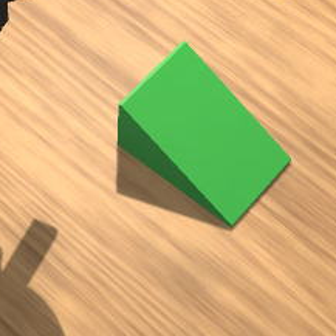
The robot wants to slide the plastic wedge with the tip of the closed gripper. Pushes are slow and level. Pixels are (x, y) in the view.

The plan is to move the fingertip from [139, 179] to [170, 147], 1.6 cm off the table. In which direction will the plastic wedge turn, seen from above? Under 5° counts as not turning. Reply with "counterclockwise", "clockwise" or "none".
none
